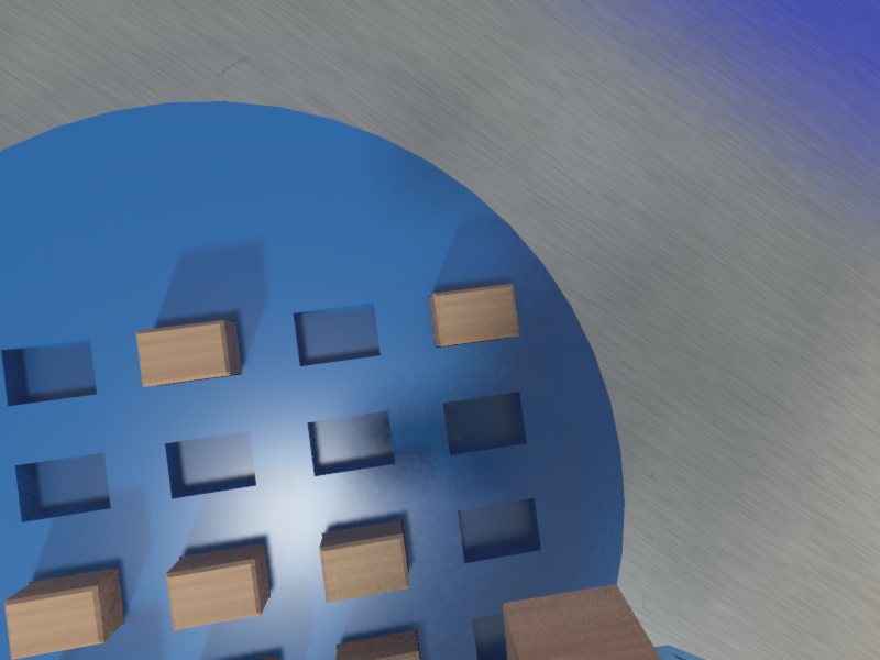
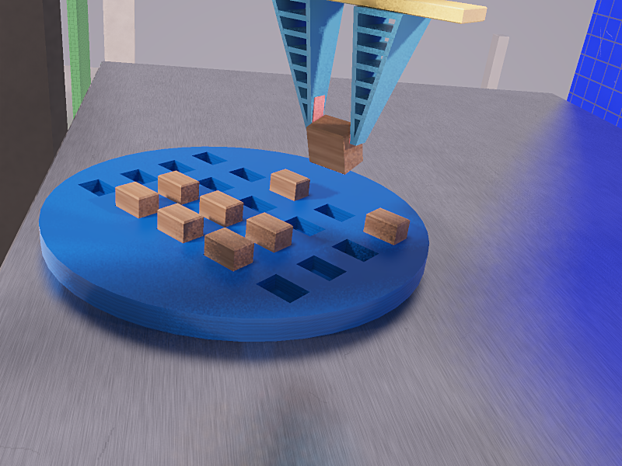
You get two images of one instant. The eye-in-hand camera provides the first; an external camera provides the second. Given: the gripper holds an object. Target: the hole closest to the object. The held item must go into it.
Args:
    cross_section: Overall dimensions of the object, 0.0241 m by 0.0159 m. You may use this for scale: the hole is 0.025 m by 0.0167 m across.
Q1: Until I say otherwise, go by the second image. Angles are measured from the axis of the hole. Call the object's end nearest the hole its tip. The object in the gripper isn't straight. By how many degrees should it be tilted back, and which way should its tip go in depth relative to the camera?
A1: 12°, tip toward the camera
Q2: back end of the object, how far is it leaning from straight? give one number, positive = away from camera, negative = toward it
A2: -12°
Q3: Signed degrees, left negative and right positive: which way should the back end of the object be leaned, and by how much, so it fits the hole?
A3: +10°
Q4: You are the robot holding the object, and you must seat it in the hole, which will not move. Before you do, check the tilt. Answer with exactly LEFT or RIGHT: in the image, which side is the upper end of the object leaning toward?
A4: LEFT
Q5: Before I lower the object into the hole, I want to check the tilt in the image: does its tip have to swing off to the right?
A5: No
